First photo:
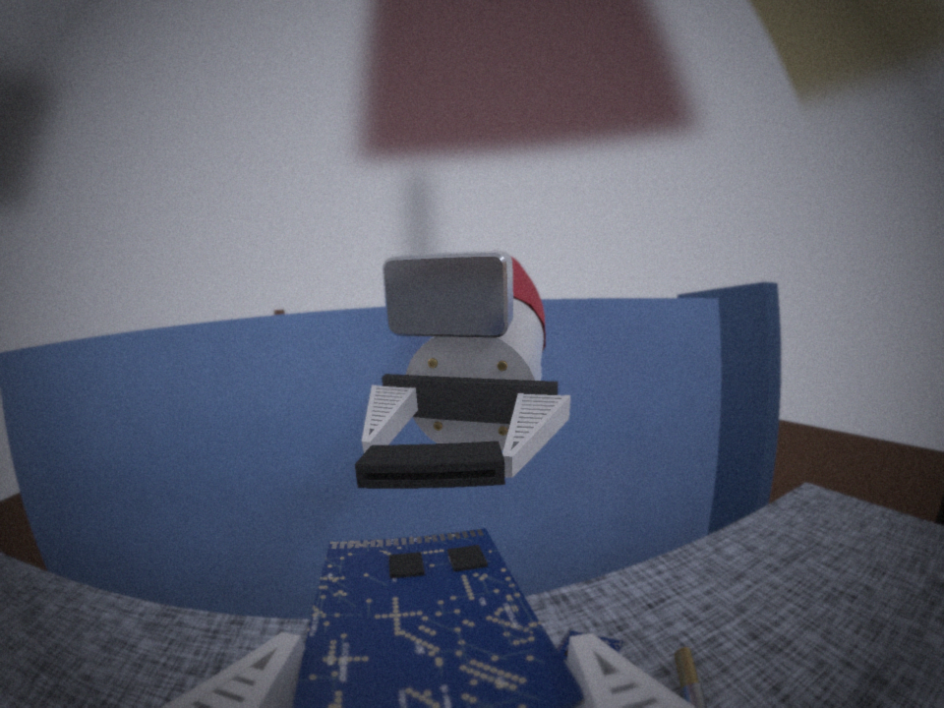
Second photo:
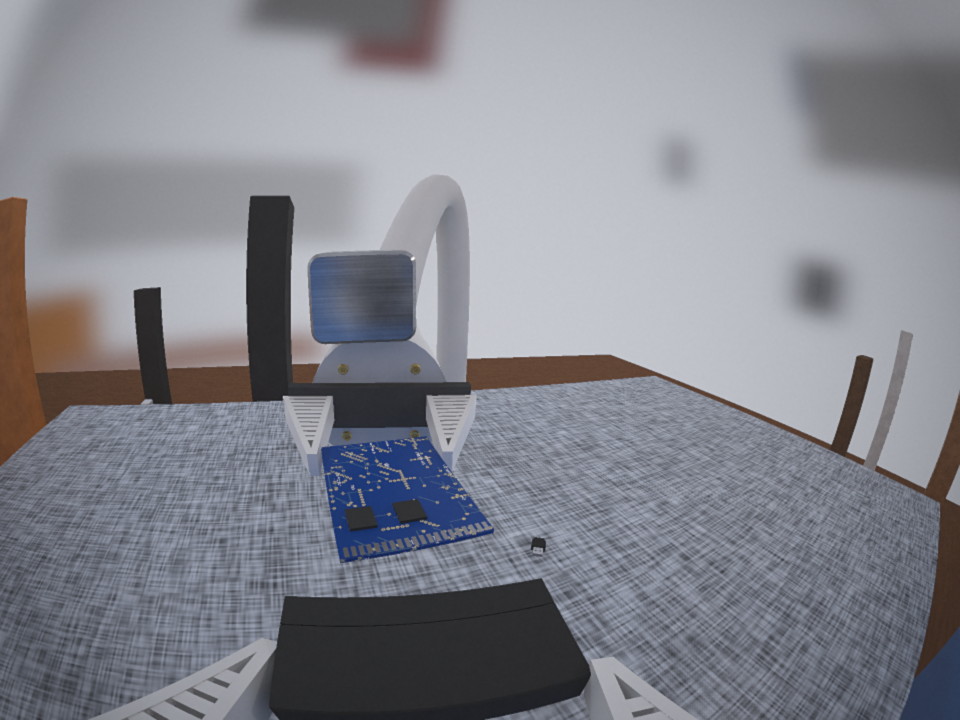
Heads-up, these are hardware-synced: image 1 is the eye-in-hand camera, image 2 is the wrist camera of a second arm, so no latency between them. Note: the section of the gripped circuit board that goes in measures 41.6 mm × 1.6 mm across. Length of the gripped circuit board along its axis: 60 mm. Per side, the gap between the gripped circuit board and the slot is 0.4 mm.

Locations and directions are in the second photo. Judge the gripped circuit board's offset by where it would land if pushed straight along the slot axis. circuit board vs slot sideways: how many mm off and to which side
3 mm, right

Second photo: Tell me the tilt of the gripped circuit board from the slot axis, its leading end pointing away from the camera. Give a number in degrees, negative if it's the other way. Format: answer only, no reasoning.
1

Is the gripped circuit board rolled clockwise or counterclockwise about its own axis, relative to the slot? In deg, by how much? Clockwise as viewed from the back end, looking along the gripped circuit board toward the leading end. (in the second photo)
0°

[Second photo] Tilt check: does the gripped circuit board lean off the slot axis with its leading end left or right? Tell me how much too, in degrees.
right, 11°

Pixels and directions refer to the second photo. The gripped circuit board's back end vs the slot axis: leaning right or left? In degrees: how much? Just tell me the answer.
left, 11°

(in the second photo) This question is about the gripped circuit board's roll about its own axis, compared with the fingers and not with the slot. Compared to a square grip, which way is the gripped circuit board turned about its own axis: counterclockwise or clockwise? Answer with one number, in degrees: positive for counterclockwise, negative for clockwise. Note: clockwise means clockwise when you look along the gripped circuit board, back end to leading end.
0

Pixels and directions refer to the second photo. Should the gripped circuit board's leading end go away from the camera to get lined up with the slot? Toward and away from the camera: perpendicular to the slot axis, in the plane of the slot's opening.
no

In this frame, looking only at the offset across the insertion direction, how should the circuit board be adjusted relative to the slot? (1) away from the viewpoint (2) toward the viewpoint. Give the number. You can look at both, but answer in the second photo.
2

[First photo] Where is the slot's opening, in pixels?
(428, 476)

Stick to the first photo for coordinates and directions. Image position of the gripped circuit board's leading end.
(408, 539)

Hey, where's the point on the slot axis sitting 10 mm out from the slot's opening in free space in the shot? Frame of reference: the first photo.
(425, 488)

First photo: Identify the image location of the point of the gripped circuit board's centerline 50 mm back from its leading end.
(431, 686)

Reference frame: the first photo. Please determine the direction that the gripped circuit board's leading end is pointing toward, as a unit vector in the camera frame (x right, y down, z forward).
[-0.21, -0.03, 0.98]

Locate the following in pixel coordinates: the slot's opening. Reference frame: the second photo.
(416, 607)

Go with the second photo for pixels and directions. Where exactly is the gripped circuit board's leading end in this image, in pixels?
(420, 548)

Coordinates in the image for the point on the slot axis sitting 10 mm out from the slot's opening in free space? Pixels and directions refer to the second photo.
(411, 571)

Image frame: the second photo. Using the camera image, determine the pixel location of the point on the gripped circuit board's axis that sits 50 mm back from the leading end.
(379, 456)

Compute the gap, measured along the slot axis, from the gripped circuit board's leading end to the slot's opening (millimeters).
26 mm

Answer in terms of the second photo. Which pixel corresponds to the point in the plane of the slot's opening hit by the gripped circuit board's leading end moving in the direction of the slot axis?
(436, 628)

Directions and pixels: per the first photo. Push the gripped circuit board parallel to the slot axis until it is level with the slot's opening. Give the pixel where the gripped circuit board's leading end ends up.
(419, 500)
